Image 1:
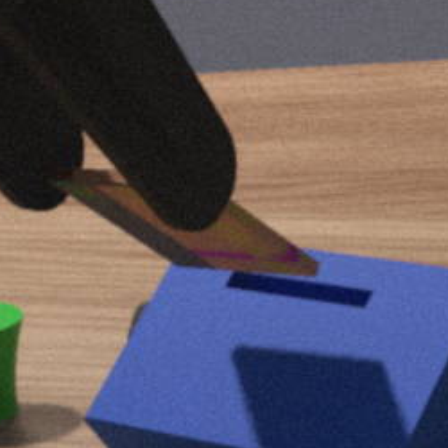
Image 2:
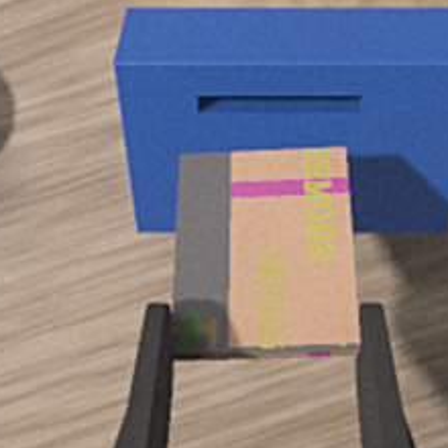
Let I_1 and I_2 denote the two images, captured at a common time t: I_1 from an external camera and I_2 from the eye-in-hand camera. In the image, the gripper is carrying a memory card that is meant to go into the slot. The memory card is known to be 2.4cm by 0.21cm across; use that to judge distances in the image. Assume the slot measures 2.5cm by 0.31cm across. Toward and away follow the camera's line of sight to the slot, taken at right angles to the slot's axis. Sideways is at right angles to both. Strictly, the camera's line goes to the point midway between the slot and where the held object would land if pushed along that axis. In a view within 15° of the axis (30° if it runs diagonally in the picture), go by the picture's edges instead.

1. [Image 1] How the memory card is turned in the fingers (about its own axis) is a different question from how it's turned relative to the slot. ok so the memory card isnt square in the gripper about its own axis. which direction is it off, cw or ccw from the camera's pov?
ccw

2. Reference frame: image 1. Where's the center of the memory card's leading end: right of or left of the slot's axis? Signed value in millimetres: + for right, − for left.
-4

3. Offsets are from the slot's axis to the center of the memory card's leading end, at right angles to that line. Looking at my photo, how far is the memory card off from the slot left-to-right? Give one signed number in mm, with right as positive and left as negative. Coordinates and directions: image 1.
-4 mm

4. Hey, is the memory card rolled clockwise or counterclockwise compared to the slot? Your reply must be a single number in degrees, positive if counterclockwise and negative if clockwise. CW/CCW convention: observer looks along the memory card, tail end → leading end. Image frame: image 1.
3

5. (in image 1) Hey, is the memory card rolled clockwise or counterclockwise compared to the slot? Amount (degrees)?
counterclockwise, 3°

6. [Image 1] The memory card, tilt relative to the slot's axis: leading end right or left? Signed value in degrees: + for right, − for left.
12

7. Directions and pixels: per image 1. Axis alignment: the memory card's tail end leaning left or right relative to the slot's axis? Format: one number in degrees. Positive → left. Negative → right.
12

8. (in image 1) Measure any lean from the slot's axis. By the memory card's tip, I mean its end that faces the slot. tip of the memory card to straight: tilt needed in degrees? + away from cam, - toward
-9°

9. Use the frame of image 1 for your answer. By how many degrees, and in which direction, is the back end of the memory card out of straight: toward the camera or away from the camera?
9°, toward the camera

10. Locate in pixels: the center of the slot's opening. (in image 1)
(297, 288)

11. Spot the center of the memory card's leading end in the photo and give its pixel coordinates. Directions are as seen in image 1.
(248, 265)

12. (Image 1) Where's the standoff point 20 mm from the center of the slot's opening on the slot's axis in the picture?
(236, 203)

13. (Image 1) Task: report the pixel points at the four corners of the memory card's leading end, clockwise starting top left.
(182, 253), (320, 263), (316, 277), (178, 267)

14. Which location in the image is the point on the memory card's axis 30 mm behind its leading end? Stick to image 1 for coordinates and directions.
(127, 182)

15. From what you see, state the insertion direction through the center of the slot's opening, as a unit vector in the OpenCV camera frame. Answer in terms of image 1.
[0.44, 0.63, 0.64]

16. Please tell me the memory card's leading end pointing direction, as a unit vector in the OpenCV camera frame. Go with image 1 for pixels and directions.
[0.53, 0.40, 0.75]

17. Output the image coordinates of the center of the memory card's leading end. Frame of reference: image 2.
(262, 154)

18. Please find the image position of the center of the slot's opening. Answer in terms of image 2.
(279, 104)

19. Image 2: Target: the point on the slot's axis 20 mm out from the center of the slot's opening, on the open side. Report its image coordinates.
(281, 187)

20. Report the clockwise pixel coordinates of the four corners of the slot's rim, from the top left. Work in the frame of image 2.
(196, 95), (362, 95), (361, 112), (197, 112)

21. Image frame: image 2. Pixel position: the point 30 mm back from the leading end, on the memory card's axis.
(264, 341)

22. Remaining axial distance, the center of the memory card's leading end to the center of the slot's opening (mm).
9 mm

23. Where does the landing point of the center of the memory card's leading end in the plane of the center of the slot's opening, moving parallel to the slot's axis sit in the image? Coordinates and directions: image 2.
(263, 119)

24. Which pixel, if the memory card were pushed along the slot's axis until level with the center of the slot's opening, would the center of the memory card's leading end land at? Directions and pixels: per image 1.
(275, 302)

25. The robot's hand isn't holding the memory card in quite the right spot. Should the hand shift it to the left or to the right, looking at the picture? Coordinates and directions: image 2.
It should shift it to the right.

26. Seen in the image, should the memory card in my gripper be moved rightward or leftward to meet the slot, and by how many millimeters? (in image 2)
Rightward, 3 mm
